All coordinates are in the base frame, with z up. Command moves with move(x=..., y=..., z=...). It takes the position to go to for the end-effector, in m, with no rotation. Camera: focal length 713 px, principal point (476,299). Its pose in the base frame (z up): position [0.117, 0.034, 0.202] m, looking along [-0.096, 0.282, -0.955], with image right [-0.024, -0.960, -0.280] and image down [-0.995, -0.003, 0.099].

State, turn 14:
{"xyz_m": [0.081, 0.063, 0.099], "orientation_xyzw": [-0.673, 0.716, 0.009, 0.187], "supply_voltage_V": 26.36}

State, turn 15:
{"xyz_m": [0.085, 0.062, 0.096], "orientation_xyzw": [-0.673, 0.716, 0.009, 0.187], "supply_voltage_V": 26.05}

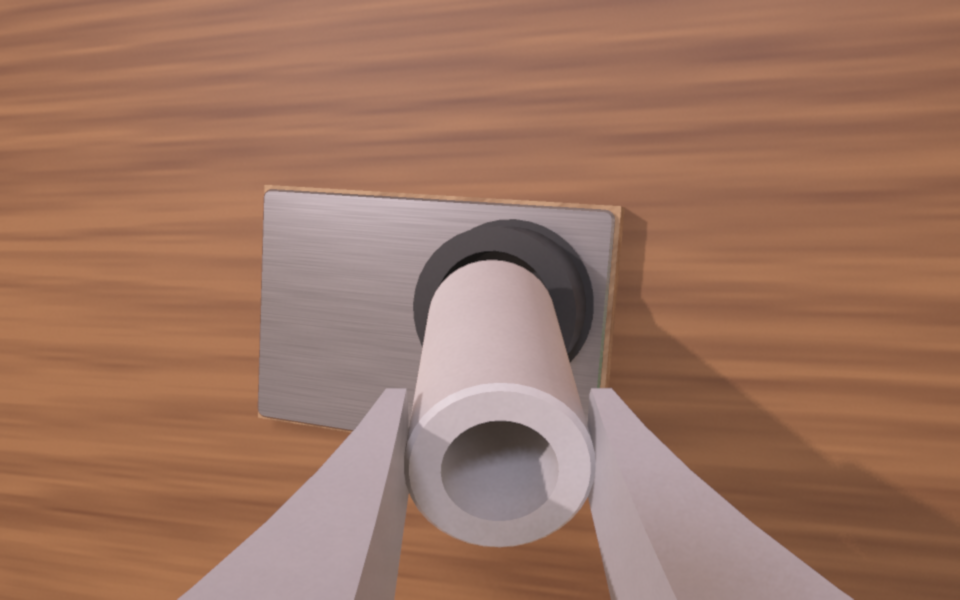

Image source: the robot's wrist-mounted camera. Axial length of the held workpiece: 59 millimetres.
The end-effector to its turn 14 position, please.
move(x=0.081, y=0.063, z=0.099)

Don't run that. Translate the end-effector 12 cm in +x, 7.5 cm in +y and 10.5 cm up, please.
move(x=0.205, y=0.137, z=0.201)

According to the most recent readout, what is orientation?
[-0.673, 0.716, 0.009, 0.187]

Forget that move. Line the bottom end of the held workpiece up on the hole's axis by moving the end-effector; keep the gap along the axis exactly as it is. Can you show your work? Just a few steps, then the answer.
Now at [0.085, 0.062, 0.096]
Move by [0.000, 0.004, 0.000]
x: 0.085 + 0.000 = 0.085
y: 0.062 + 0.004 = 0.066
z: 0.096 + 0.000 = 0.096
Answer: move(x=0.085, y=0.066, z=0.096)
